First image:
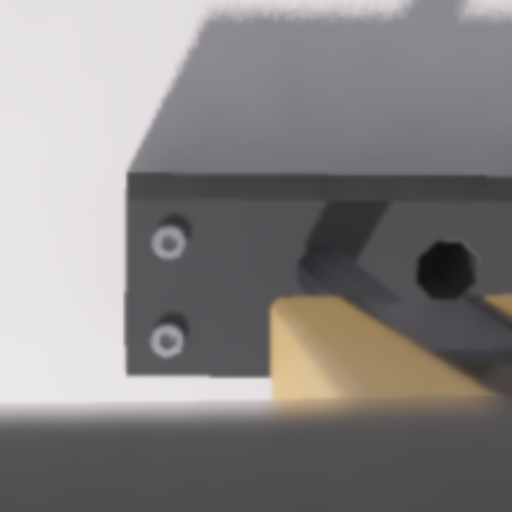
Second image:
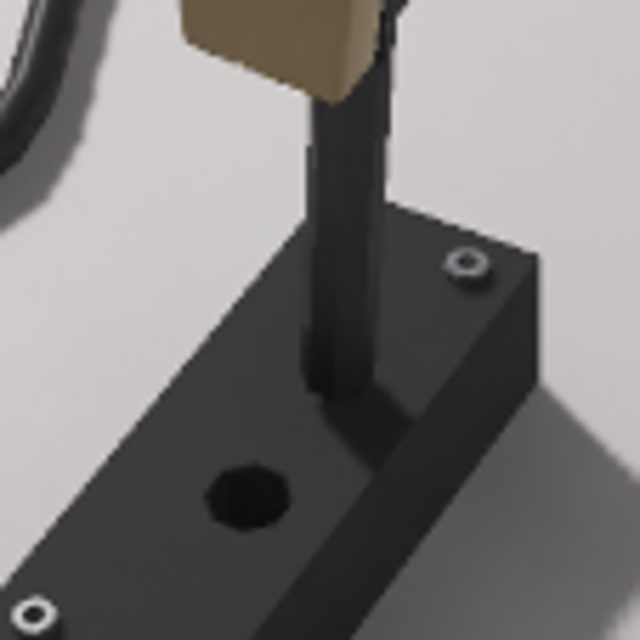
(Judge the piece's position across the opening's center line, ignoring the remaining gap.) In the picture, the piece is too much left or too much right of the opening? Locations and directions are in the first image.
Too much left
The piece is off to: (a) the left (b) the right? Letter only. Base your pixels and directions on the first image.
a
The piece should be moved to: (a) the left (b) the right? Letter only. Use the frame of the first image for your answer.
b
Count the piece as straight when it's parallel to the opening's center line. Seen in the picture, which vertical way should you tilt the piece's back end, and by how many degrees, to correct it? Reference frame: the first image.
Down, 6°
